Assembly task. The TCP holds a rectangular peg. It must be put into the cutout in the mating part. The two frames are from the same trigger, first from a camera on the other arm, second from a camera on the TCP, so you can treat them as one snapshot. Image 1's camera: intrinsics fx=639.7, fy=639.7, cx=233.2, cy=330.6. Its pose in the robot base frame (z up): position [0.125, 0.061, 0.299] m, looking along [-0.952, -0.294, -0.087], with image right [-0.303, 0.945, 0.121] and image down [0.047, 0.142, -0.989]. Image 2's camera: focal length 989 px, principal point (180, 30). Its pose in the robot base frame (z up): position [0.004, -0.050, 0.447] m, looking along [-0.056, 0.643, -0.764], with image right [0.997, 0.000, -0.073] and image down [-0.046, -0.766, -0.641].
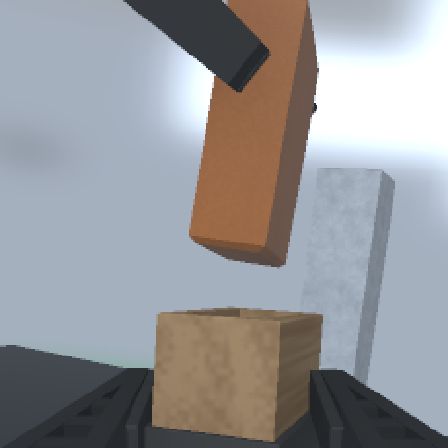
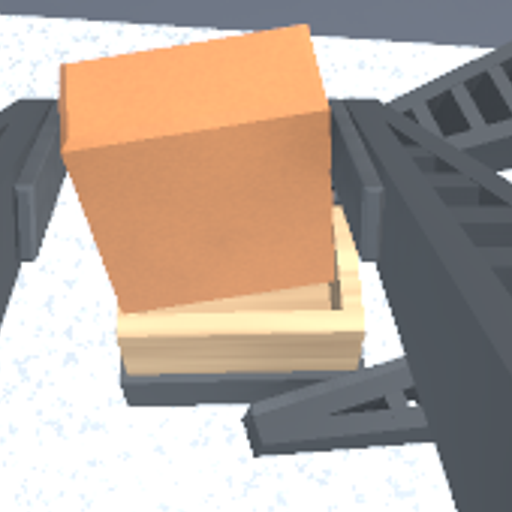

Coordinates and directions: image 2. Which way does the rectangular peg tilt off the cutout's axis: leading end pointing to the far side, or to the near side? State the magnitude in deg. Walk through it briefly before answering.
If it were straight, the rectangular peg would be seen about 23° from end-on
It's seen about 29° from end-on
Its rear end leans 29 - 23 = 6° to the far side, so its leading end points to the near side
Final answer: Near side, 6°

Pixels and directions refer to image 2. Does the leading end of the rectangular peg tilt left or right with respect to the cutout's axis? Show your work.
Leading end at (222, 260)
30 mm back along its center line: (201, 153)
If it were straight, that would be at (217, 170)
The difference has a component of 14.8 px left
At about 7.4 px/mm, that's 14.8 / 7.4 = 2.0 mm
Its rear end leans asin(2.0 / 30) = 4° that way, so its leading end points right
Final answer: Right

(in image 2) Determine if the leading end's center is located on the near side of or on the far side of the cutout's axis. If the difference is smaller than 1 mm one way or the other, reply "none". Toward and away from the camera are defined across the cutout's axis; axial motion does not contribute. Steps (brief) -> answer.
Image 2: leading end at (222, 260), cutout at (237, 268)
Image 1: leading end at (241, 256), cutout at (250, 312)
Let g be the gap along the axis, d the offset away from image 2's camera, and s the offset to the right in image 2
s ≈ -2.3 mm
In image 2 it looks 1.3 mm out along the axis: 0.39 g + 0.92 d + 0.02 s = 1.3
In image 1 it looks 11.3 mm out along the axis: 1.0 g - 0.01 d - 0.05 s = 11.3
Solving: g = 11.2 mm, d = -3.3 mm
Final answer: Near side

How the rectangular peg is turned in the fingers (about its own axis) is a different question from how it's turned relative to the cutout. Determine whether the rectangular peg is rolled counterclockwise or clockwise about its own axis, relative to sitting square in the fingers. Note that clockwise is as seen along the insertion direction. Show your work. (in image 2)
Across its leading end, its midline runs from (128, 275) to (317, 245)
Square in the fingers, that would run from (128, 265) to (319, 255)
So it's rolled about 7° counterclockwise
Final answer: Counterclockwise

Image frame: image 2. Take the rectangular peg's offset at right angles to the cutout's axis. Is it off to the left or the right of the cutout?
left

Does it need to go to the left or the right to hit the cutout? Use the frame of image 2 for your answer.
right

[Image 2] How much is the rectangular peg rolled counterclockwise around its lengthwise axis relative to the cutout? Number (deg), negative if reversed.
6

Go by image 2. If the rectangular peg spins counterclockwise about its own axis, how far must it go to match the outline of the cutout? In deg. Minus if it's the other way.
-6
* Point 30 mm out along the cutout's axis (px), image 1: (260, 160)
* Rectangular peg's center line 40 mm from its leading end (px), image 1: (275, 59)
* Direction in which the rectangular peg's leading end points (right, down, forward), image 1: [-0.17, 0.98, 0.04]
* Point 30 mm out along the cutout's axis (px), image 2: (234, 186)
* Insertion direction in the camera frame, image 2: [0.06, 0.59, 0.80]
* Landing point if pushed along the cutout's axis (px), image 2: (224, 287)
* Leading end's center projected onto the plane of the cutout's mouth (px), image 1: (238, 311)
